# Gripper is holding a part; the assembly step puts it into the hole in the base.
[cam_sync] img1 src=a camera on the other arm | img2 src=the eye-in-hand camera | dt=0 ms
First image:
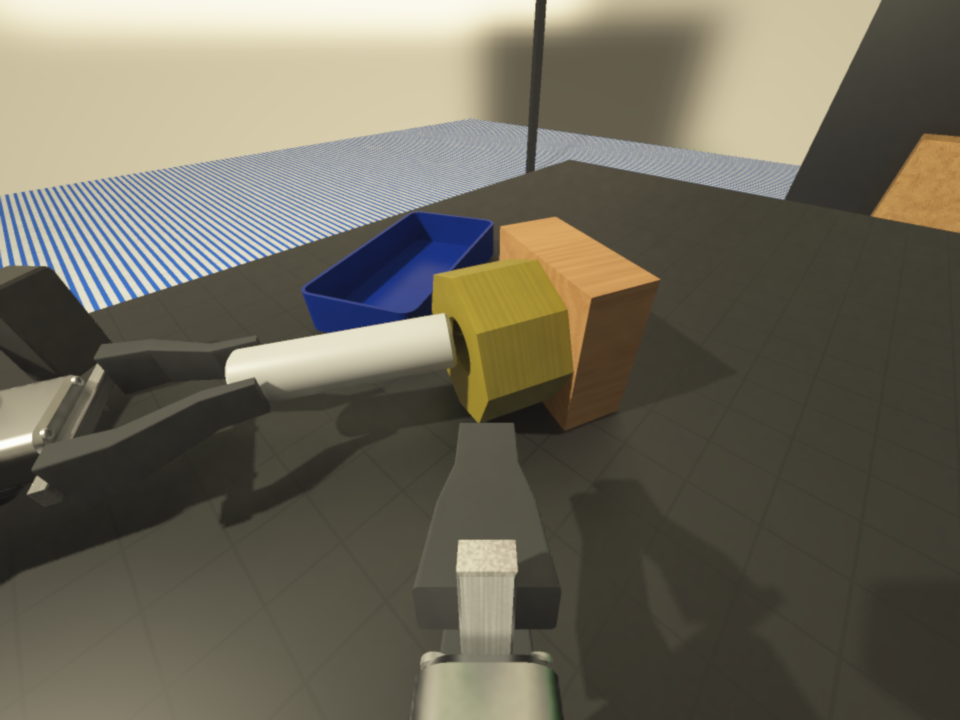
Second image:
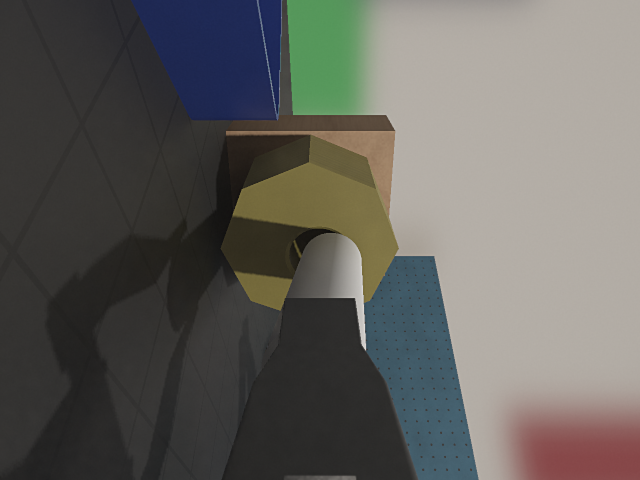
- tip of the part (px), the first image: (452, 339)
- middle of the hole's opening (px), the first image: (458, 347)
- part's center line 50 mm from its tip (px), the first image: (360, 356)
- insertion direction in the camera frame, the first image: [0.91, -0.26, 0.32]
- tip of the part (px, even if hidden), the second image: (331, 260)
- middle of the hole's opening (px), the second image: (319, 257)
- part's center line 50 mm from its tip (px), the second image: (325, 296)
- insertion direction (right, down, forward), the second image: [0.00, -0.46, 0.89]
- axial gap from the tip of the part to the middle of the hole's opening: 3 mm
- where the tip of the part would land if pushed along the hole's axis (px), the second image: (331, 257)
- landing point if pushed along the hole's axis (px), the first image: (458, 338)
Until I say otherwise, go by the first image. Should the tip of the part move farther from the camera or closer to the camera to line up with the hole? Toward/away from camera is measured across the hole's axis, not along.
farther
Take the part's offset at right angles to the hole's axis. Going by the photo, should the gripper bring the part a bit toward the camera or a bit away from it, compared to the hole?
A bit away from the camera, 4 mm.
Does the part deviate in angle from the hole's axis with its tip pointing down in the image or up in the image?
down
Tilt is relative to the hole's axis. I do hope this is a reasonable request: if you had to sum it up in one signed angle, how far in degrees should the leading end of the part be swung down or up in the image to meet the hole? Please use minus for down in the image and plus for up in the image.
+4.9°
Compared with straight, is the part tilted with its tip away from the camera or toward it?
It's tilted with its tip toward the camera.
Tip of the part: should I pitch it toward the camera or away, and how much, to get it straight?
Away, 12.4°
